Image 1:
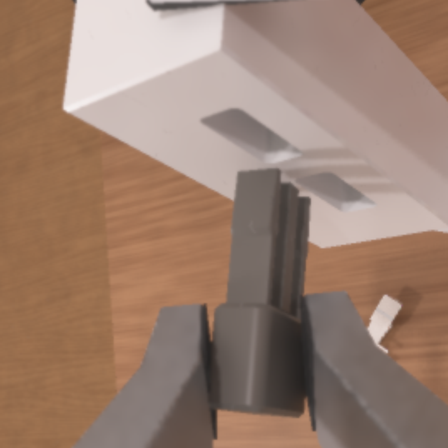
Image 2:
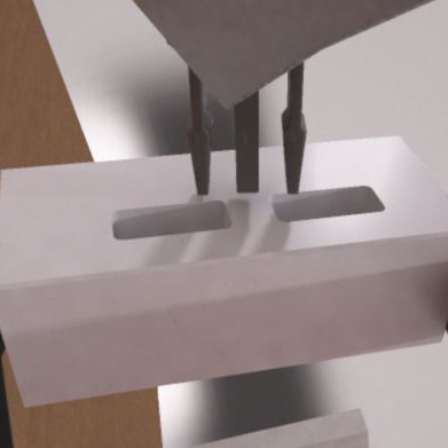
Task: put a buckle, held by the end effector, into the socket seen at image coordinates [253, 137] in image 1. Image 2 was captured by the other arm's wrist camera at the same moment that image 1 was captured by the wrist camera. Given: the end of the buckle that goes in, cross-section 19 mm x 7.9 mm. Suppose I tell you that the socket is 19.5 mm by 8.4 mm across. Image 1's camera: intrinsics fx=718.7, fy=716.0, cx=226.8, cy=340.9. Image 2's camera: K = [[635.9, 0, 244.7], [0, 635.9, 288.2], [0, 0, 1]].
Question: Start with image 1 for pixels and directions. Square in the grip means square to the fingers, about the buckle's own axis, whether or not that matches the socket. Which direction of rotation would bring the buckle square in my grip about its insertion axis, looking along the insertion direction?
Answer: Clockwise

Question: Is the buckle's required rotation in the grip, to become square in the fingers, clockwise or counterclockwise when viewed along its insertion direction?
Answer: Clockwise

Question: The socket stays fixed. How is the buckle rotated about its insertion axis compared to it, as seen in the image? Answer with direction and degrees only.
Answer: clockwise 13 degrees

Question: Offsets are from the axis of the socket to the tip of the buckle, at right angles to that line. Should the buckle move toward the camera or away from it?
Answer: toward

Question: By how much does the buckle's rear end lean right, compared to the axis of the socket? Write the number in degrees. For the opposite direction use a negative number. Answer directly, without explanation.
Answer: -1

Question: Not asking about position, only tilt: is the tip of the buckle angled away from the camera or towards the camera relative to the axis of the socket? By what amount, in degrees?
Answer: towards, 4 deg

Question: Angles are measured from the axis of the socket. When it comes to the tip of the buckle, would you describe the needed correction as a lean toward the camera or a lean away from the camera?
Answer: Away

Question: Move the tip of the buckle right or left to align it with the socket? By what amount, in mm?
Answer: left, 4.5 mm

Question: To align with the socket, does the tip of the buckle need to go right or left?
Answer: left

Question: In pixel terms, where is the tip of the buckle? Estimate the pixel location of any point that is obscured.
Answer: (275, 185)

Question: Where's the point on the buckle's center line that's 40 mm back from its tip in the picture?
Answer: (258, 400)

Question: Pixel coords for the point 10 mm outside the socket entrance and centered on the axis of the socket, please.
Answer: (249, 193)

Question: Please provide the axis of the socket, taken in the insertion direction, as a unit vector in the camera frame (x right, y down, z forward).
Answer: [0.07, -0.98, 0.18]

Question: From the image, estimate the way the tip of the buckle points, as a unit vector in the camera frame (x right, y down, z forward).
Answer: [0.09, -0.99, 0.12]

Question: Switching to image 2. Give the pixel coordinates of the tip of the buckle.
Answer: (247, 182)

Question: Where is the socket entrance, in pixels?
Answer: (326, 203)

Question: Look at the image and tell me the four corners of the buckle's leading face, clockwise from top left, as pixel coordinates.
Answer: (199, 172), (295, 170), (298, 194), (197, 195)

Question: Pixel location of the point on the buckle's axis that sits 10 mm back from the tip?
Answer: (246, 129)

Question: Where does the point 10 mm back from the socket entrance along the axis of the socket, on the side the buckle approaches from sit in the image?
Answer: (334, 152)

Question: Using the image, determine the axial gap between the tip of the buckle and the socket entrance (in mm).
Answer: 2.7 mm

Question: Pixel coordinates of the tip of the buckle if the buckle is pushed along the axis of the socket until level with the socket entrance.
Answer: (247, 195)

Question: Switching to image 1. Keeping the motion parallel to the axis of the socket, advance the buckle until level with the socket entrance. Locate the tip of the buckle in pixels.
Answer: (276, 172)
